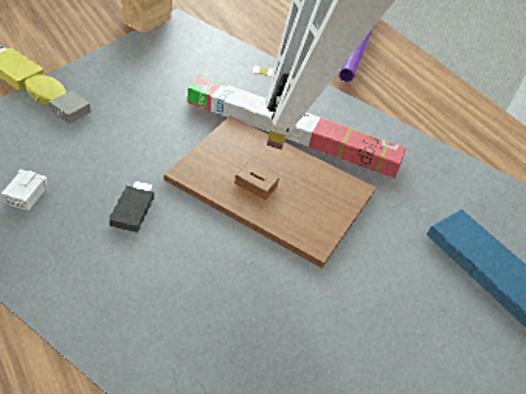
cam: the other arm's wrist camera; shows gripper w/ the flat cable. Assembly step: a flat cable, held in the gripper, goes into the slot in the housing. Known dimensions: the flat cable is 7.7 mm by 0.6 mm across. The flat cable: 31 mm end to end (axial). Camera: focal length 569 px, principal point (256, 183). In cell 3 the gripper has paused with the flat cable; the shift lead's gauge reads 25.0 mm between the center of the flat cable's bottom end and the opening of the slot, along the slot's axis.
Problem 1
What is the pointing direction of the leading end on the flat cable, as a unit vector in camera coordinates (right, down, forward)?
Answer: [-0.14, 0.66, 0.74]
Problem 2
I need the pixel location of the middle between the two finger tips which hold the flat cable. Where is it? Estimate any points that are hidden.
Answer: (279, 115)
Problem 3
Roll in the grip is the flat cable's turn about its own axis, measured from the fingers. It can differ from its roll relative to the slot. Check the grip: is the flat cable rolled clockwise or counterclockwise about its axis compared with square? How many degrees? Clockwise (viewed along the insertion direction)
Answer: Unclear from this view: probably between 40 degrees clockwise and 4 degrees clockwise. I'd look again from closer, or from another side.
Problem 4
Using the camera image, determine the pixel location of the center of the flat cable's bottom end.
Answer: (274, 147)
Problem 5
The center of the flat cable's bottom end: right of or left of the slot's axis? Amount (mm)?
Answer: Right, 5.9 mm
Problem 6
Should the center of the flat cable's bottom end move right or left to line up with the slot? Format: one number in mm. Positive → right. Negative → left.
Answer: -5.9
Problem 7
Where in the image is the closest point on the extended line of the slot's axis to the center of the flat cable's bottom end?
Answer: (263, 140)
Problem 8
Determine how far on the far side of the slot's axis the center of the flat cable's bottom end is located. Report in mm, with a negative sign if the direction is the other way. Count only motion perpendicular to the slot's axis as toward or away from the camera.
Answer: -3.4
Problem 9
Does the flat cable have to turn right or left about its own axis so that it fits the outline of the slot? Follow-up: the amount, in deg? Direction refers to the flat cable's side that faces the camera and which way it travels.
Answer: Unclear from this view: probably between 40 degrees left and 5 degrees left. A closer look or another angle would help.
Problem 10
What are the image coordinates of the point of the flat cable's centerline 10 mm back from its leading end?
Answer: (277, 132)
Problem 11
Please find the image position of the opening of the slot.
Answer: (257, 176)
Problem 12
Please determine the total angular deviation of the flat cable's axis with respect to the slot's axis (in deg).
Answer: 3 degrees
